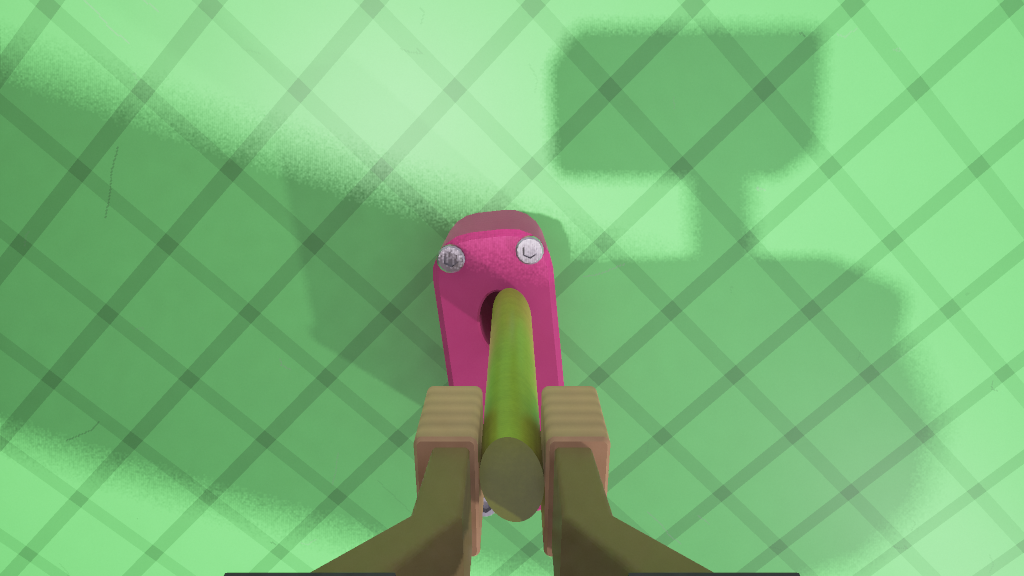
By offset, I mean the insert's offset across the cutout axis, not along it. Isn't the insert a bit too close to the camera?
Yes

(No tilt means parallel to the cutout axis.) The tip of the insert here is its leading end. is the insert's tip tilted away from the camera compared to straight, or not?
no

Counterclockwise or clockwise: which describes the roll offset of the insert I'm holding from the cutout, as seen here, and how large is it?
Counterclockwise, 1.7°.

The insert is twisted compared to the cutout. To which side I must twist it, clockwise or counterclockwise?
Clockwise

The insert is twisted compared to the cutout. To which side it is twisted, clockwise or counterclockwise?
Counterclockwise

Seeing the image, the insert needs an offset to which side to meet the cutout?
The left

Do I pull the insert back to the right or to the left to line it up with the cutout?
left

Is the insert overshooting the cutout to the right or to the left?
right

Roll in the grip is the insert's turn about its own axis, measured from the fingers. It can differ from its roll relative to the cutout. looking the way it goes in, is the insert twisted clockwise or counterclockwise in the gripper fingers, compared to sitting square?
counterclockwise

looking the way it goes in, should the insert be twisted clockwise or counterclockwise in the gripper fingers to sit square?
clockwise

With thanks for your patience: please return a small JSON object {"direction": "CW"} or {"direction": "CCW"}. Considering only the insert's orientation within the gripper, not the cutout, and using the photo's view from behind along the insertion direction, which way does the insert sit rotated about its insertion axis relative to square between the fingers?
{"direction": "CCW"}
